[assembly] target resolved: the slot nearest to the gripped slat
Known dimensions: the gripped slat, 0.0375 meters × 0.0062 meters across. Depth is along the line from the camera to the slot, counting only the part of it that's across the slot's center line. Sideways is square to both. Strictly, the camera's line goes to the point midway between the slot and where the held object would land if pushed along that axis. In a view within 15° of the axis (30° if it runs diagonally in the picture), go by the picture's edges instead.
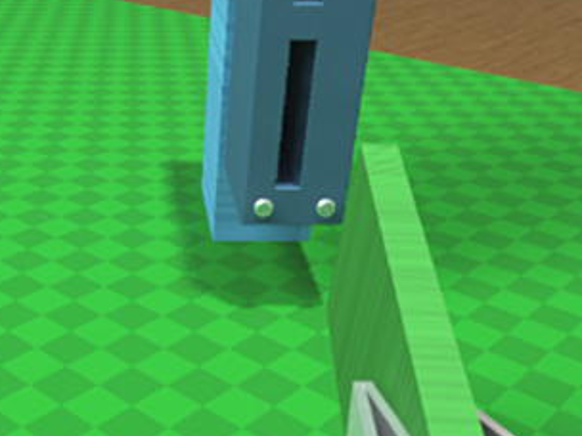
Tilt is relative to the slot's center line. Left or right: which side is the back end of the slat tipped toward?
Left
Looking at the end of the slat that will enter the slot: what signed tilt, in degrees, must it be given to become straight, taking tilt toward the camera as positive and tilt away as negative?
-7°
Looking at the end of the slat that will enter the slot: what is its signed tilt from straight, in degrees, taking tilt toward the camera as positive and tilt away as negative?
7°
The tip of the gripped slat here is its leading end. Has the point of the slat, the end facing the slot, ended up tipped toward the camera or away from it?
Toward the camera
